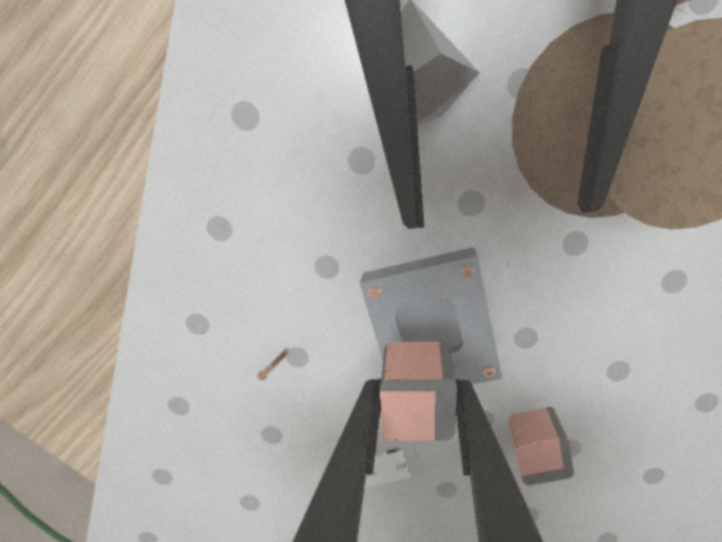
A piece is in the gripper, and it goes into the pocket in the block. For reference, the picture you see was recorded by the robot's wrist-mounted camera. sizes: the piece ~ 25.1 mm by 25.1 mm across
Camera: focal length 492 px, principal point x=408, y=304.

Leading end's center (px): x=417, y=370
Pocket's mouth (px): x=429, y=329
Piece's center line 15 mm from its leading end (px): x=418, y=393
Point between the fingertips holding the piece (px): x=418, y=384
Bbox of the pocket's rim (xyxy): [392, 296, 464, 361]
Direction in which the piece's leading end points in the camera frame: [0.01, -0.41, 0.91]
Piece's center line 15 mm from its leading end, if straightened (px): x=417, y=392
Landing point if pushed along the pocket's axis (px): x=417, y=328
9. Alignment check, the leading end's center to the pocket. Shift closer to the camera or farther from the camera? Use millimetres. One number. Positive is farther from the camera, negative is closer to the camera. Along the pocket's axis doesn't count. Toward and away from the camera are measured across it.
0.6
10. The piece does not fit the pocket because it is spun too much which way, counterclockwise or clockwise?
clockwise
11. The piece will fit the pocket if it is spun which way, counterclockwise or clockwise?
counterclockwise
